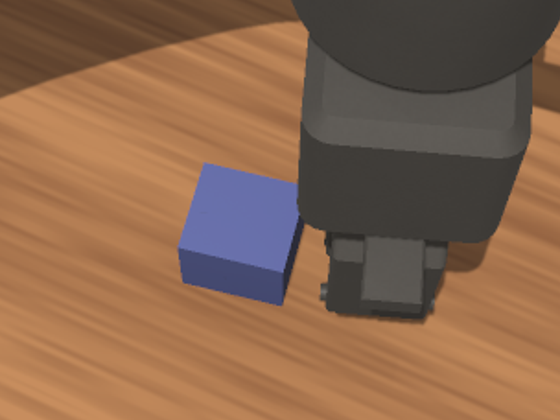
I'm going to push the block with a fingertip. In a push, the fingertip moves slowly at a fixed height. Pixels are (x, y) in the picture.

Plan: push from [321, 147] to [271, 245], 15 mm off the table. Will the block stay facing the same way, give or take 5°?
No
